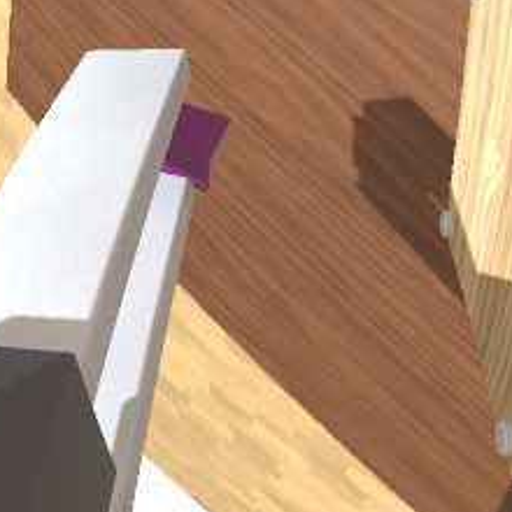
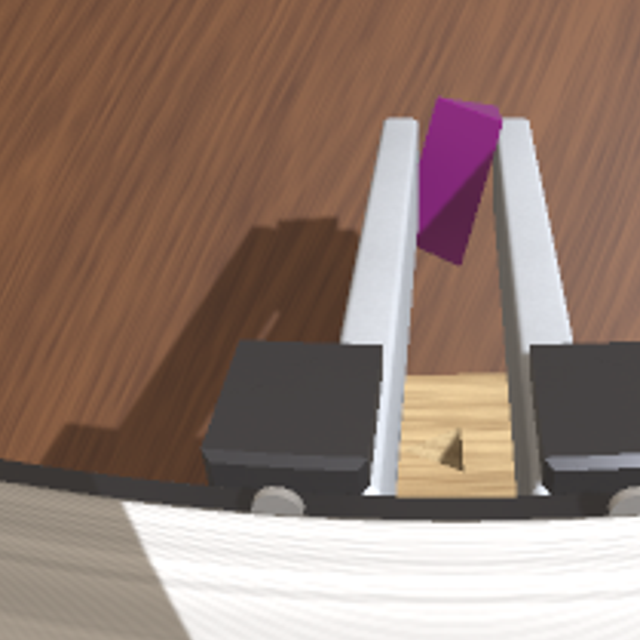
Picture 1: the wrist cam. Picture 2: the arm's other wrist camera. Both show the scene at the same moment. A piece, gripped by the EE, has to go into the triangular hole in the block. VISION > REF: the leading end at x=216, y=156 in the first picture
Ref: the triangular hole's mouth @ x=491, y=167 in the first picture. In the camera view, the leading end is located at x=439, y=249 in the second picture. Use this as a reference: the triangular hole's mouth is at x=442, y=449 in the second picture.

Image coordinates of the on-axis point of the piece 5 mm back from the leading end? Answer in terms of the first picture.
x=192, y=148
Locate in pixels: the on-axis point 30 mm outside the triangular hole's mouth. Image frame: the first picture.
x=331, y=167
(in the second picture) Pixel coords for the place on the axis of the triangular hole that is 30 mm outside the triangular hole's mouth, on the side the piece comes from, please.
x=441, y=345
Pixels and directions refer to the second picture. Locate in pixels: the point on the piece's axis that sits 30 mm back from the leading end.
x=478, y=111
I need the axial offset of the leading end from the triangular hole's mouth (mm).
51.4 mm
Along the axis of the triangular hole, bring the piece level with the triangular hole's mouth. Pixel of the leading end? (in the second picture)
x=441, y=437
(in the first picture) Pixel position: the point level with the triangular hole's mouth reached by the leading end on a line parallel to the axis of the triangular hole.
x=486, y=156
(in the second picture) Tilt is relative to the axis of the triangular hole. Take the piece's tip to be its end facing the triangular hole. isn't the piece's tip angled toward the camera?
yes
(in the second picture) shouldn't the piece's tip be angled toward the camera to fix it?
no
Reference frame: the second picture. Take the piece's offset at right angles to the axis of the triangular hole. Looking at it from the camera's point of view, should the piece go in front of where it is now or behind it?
front
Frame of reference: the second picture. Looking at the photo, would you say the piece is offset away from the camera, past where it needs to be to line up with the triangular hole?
Yes
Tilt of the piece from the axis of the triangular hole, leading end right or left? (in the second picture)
Left
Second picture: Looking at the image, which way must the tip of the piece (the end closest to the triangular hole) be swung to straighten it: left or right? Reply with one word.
right
